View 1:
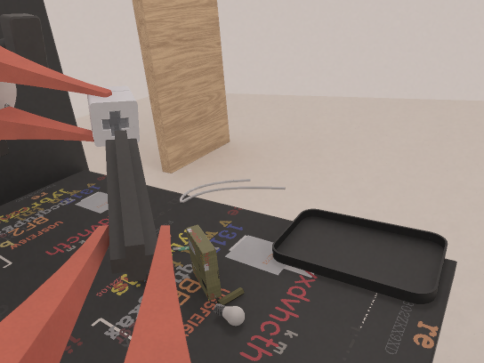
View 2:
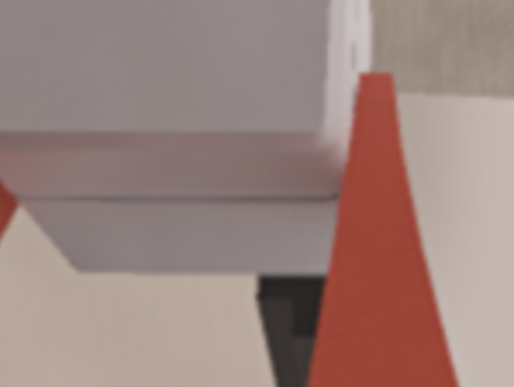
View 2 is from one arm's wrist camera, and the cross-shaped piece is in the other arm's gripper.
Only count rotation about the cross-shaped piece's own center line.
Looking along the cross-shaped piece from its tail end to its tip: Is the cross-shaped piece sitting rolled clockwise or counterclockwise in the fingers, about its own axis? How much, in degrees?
clockwise, 2.4°

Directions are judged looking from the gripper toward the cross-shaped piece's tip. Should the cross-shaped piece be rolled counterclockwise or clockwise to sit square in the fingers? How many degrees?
counterclockwise, 2.4°

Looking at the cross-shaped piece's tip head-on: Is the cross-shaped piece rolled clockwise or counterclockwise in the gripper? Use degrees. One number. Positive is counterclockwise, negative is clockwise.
+2.4

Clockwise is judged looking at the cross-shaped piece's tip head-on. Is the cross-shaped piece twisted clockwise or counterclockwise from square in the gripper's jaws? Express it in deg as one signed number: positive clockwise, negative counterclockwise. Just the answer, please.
-2.4
